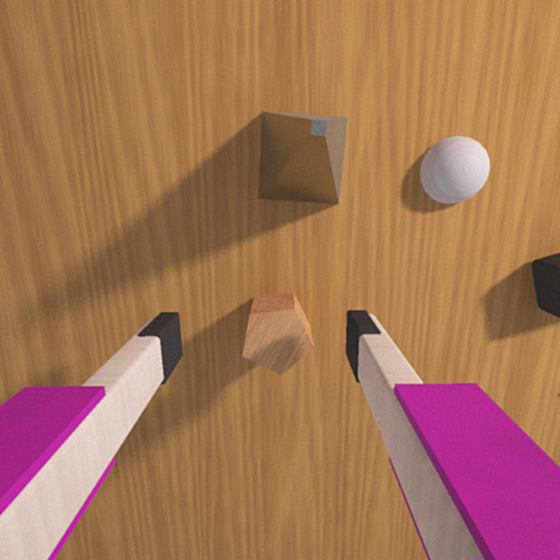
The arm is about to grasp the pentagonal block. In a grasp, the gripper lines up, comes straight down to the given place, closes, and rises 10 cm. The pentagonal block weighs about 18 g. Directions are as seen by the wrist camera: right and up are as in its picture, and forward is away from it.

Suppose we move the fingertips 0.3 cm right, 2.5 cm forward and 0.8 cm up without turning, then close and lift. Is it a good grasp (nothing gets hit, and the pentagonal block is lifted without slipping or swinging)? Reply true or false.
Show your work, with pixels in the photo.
Open fingertips: [201, 311] and [343, 309]
Their height above the table: 2.6 cm
Way in: clear.
The fingers overlap it by 0.7 cm from their tips.
Width at the pads: 3.0 cm
Once gripped, the pads press on it about 20° from head-on.
Weight: about 18 g
Center of mass: [277, 329], 1.2 cm horizontally from the middle of where it's gripped
The pads can hold that.
Answer: true

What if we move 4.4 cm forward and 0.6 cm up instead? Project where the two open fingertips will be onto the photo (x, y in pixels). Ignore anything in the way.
[202, 312] and [331, 311]

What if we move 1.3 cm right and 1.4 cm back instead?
[204, 339] and [383, 337]

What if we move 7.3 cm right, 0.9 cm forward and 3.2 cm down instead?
[339, 399] and [496, 398]
